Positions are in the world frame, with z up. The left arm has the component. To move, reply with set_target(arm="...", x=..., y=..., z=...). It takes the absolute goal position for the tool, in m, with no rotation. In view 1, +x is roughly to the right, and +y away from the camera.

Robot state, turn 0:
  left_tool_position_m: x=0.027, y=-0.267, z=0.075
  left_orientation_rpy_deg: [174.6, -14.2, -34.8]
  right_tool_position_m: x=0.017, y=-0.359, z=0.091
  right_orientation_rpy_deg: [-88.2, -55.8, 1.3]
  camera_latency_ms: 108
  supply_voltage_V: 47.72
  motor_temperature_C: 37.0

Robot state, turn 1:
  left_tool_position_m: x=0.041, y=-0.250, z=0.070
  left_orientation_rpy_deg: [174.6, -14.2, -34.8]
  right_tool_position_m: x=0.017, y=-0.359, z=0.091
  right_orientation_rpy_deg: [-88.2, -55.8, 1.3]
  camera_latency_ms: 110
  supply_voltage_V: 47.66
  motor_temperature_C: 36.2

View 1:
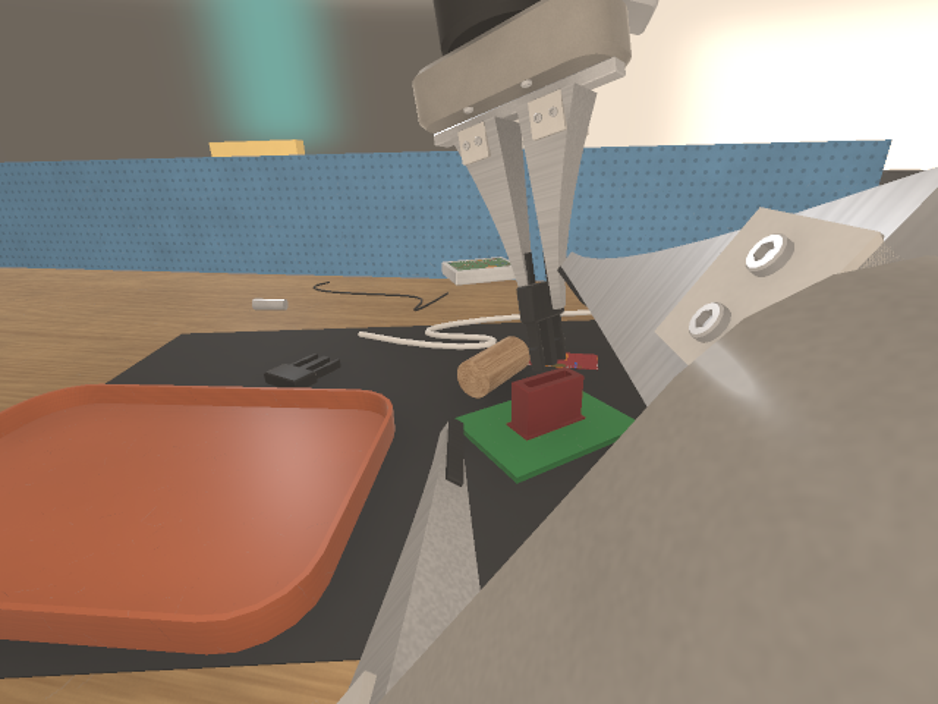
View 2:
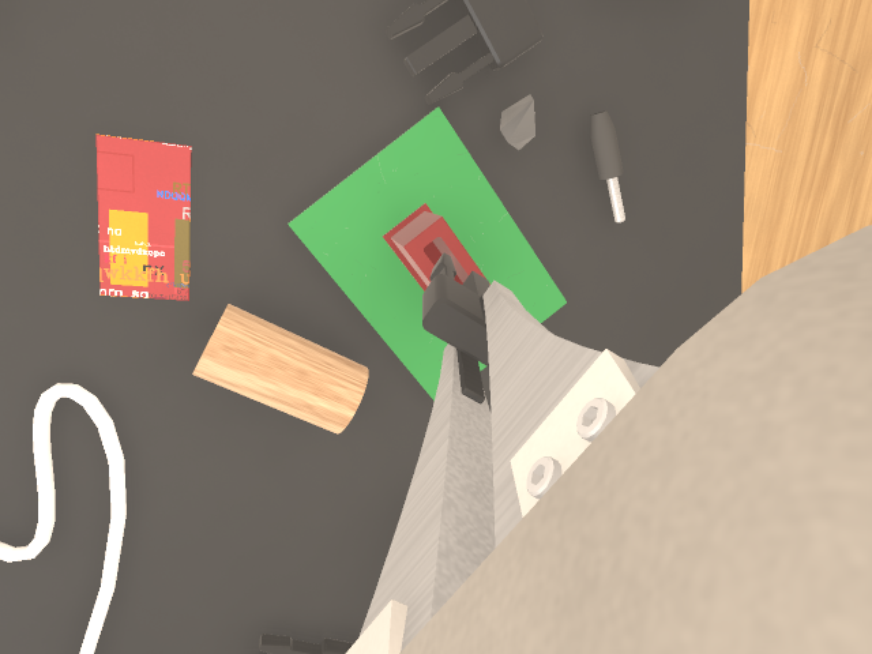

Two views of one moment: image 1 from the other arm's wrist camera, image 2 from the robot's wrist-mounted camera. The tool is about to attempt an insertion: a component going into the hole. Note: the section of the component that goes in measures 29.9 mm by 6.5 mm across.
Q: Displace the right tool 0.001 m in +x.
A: set_target(arm="right", x=0.018, y=-0.359, z=0.091)
